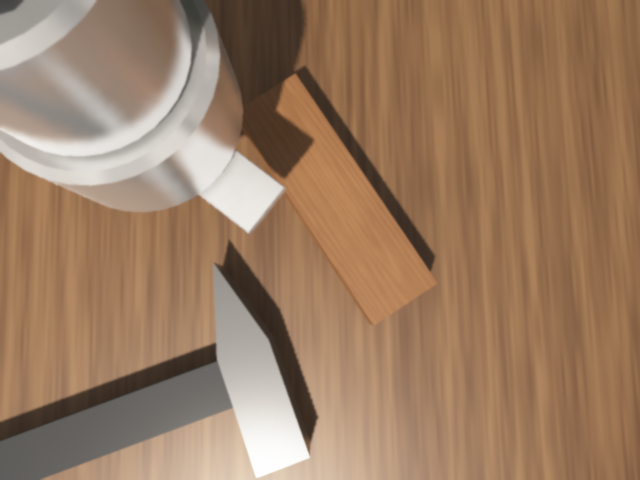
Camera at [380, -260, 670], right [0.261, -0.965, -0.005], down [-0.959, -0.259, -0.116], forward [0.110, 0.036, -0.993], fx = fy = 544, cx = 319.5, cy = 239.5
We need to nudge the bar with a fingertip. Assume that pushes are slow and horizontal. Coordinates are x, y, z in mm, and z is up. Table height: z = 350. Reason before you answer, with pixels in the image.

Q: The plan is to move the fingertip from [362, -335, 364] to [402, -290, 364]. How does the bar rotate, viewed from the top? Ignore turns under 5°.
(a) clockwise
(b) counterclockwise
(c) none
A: Center of mass: [333, 201]
Path: [446, 372] to [384, 279]
The line of the push goes through the center of mass.
That leaves almost no lever to turn it.
Answer: c
